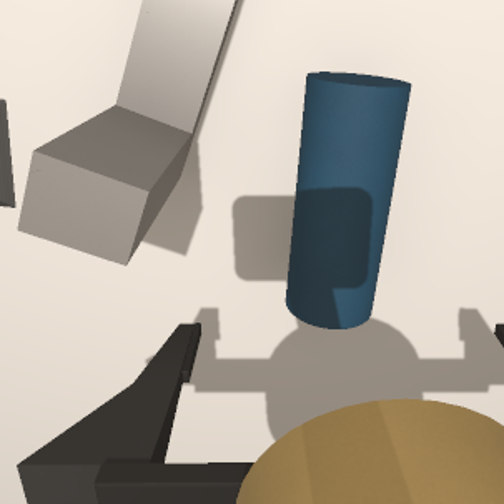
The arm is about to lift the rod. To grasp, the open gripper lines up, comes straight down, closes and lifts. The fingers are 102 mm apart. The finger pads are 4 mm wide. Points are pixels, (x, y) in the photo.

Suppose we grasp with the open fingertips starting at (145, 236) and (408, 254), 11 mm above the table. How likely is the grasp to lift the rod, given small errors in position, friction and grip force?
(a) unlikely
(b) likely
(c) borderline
b
